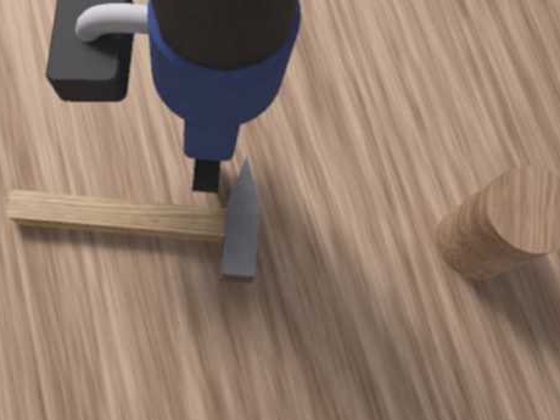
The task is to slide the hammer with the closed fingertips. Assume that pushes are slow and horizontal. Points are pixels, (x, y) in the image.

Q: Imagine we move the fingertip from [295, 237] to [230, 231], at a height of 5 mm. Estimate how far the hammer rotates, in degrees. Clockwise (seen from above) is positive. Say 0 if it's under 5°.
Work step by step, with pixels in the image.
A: In the image, it goes mostly left.
The center of mass is at [227, 228].
The push's line passes through the center of mass.
Pushing left, through the center of mass, slides it with almost no turn.
Answer: 0
